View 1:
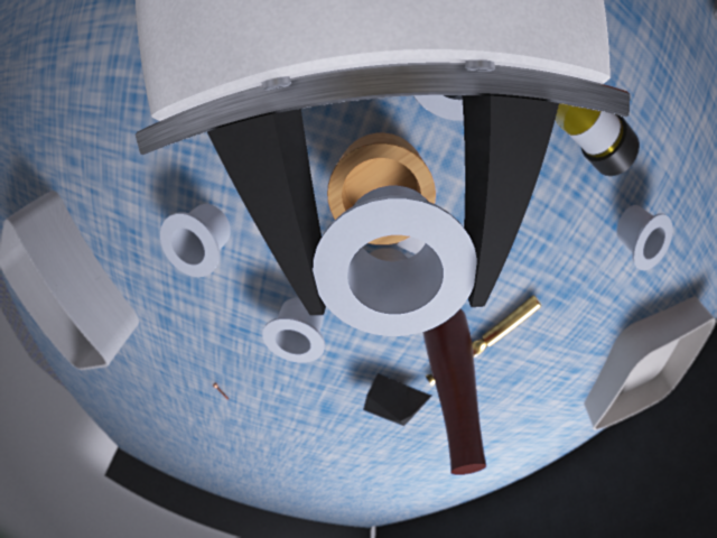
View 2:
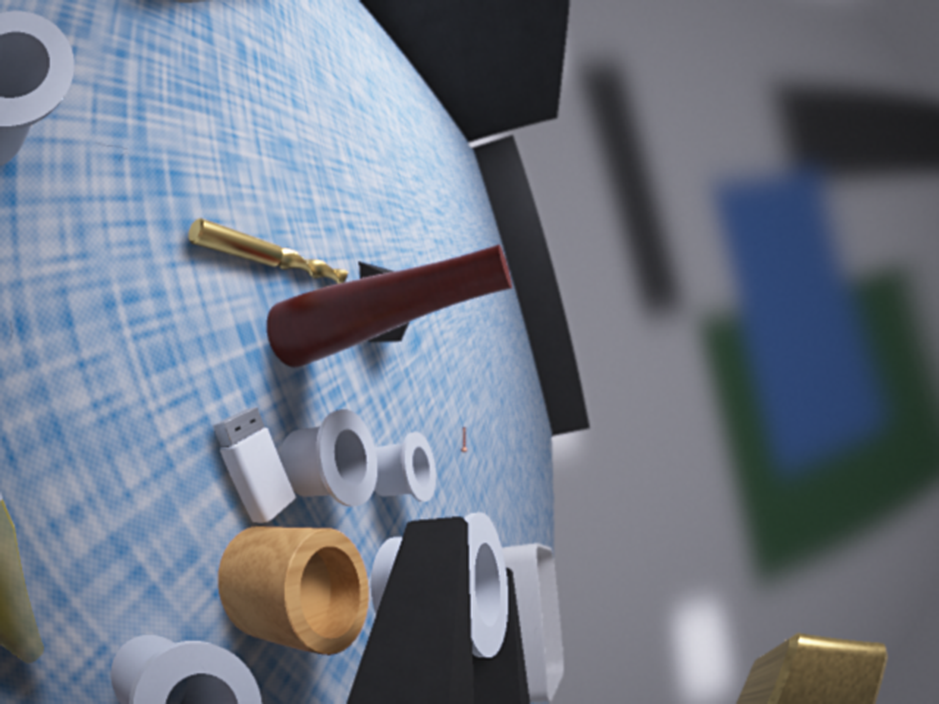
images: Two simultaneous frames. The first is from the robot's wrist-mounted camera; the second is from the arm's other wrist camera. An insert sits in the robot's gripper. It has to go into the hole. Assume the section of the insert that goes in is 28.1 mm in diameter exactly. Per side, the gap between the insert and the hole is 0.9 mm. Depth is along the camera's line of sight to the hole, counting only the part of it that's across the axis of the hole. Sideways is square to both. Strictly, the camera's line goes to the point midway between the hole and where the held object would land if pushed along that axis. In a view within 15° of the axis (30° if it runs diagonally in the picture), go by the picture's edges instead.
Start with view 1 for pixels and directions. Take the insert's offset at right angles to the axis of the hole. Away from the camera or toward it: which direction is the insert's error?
Away from the camera.
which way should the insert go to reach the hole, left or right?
left
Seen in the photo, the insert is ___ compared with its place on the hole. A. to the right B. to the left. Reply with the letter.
A
